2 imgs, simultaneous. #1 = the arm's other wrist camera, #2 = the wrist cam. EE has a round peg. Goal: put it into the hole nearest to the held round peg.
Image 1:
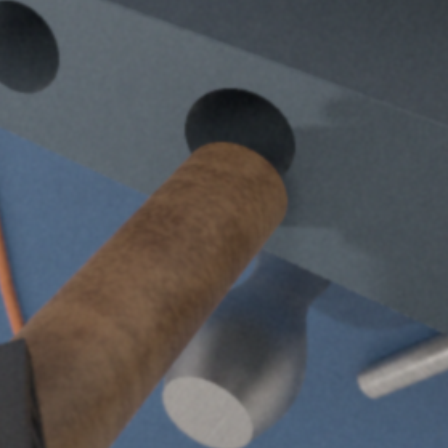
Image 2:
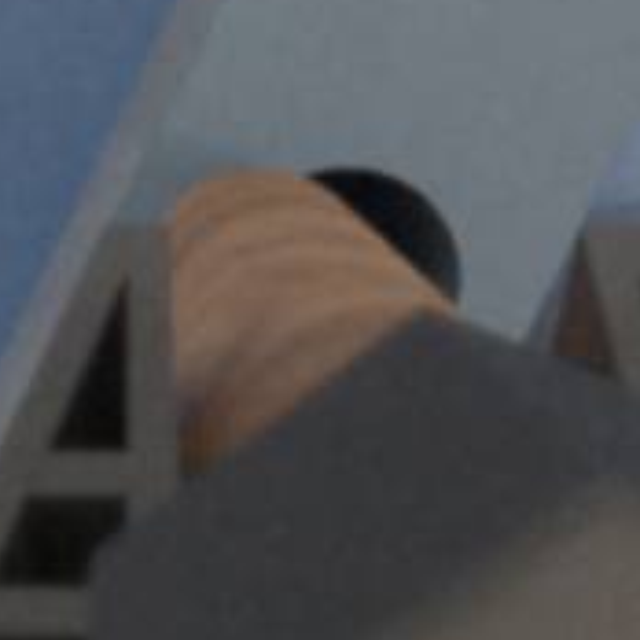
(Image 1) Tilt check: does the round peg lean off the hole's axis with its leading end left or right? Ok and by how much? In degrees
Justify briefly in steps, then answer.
Leading end at [232, 191]
30 mm back along its center line: [131, 308]
If it were straight, that would be at [142, 310]
The difference has a component of 9.7 px left
At about 8.07 px/mm, that's 9.7 / 8.07 = 1.2 mm
Its rear end leans asin(1.2 / 30) = 2° that way, so its leading end points right
Answer: Right, 2 degrees
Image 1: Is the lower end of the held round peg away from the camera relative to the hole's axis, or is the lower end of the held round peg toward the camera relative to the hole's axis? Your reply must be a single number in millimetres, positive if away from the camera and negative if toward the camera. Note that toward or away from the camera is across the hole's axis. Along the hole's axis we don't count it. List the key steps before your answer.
Image 1: leading end at [232, 191], hole at [237, 139]
Image 2: leading end at [258, 282], hole at [347, 279]
Let g be the gap along the axis, d the offset away from image 1's camera, and s the offset to the right in image 1
s ≈ 4.1 mm
In image 1 it looks 6.5 mm out along the axis: 0.58 g + 0.81 d - 0.02 s = 6.5
In image 2 it looks -3.0 mm out along the axis: 0.23 g - 0.93 d + 0.3 s = -3.0
Solving: g = 3.7 mm, d = 5.5 mm
Answer: +5.5
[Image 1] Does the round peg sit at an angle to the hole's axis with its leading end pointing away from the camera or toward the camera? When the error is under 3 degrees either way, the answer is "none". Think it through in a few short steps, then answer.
If it were straight, the round peg would be seen about 38° from end-on
It's seen about 40° from end-on
Its rear end leans 40 - 38 = 2° away from the camera, so its leading end points toward the camera
Answer: none
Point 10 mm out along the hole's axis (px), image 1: [211, 172]
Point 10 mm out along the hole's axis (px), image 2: [364, 308]
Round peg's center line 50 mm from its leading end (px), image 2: [342, 448]
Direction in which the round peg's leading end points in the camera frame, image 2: [0.00, -0.03, 1.00]
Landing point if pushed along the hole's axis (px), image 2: [255, 272]
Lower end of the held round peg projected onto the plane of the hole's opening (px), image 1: [242, 178]
